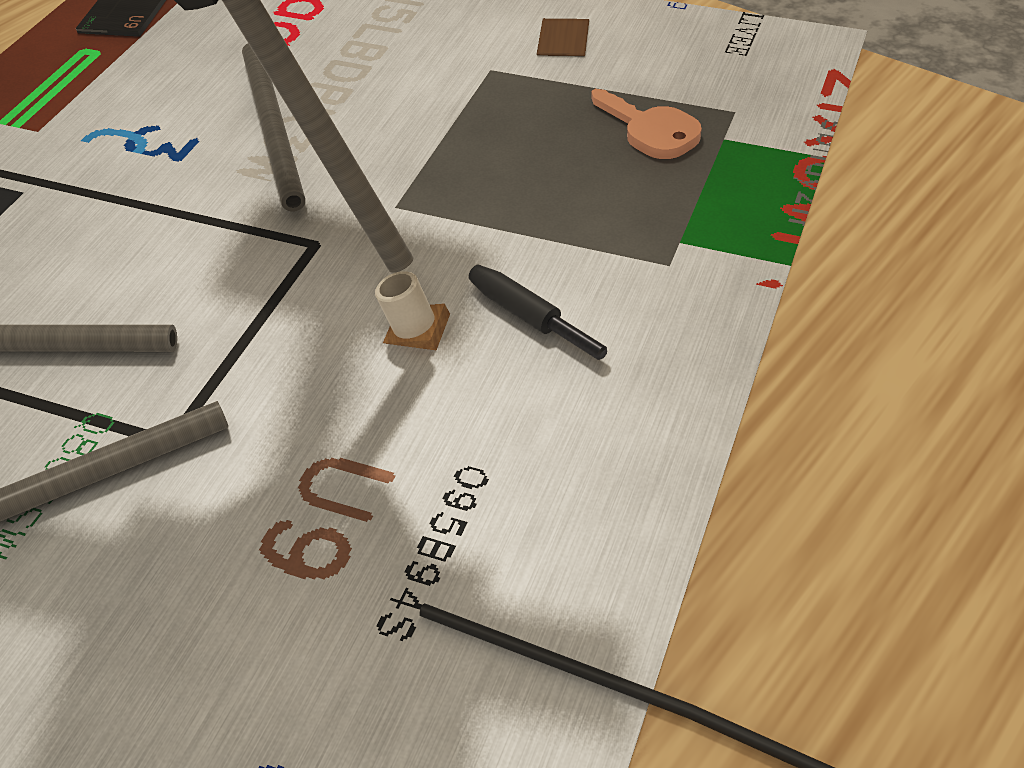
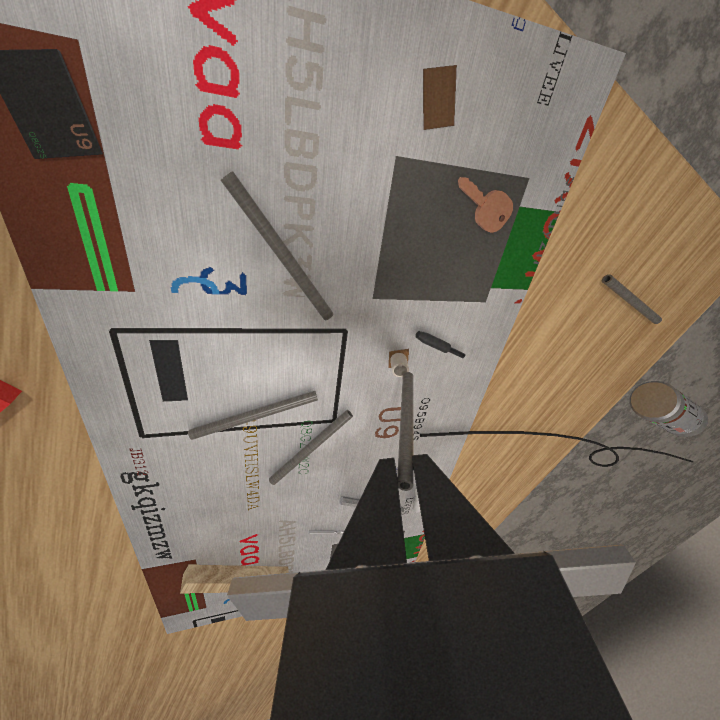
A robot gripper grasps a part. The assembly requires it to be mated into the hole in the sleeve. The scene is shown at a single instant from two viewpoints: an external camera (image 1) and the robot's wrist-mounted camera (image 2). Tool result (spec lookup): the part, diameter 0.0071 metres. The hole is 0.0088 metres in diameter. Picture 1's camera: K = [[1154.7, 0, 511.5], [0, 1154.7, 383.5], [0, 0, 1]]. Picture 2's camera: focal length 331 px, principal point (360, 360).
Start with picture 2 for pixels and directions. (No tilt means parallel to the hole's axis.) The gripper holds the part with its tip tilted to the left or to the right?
The tip is tilted to the right.
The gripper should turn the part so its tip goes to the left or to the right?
So the tip goes to the left.
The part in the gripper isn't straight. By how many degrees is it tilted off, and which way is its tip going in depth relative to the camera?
5°, tip away from the camera
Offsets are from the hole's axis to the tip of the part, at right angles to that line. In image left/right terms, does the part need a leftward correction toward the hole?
Yes
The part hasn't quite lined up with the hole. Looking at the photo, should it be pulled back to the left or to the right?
It should be pulled back to the left.
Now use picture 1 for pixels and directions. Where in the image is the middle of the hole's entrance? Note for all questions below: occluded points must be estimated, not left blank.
(395, 285)
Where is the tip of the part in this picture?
(400, 263)
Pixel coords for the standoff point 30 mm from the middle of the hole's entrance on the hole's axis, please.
(350, 191)
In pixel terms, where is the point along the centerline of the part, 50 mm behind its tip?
(297, 92)
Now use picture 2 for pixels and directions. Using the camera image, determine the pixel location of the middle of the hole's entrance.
(400, 370)
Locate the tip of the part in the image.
(408, 376)
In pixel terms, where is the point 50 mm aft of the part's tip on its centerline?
(406, 428)
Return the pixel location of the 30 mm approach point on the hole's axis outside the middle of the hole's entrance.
(405, 399)
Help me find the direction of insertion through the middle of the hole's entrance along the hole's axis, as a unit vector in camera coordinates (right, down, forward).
[0.00, -0.55, 0.83]
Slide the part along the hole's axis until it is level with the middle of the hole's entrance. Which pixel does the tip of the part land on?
(406, 370)
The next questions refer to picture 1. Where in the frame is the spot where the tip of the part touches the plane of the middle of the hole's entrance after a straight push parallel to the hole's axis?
(410, 283)
